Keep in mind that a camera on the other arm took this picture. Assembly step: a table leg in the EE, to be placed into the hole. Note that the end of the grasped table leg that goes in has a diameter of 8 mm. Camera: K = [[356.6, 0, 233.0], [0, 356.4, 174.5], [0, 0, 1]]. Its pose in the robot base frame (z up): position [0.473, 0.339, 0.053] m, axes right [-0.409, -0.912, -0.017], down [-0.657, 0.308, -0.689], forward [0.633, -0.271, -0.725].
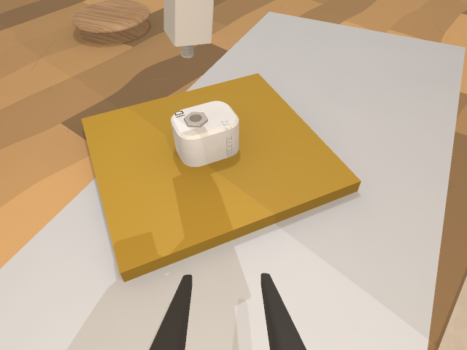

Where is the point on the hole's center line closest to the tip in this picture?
(188, 57)
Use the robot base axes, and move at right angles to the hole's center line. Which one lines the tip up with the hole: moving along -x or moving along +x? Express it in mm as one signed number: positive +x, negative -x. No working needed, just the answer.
-3.5
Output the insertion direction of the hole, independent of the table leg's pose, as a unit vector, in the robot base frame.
[0.00, 0.00, -1.00]
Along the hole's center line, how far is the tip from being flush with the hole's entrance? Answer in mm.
44.0 mm
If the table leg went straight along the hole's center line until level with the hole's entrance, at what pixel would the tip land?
(194, 115)
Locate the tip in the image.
(187, 54)
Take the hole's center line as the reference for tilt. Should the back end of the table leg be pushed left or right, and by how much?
Left, 8°
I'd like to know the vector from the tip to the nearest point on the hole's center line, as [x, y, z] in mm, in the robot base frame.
[-3.5, 0.2, 0.0]
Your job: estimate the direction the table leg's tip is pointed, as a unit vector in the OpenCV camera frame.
[-0.12, 0.69, 0.72]
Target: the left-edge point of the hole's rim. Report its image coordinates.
(189, 118)
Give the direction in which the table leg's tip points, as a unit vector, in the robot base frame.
[0.05, 0.12, -0.99]
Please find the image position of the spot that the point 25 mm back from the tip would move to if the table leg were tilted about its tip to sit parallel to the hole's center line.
(181, 11)
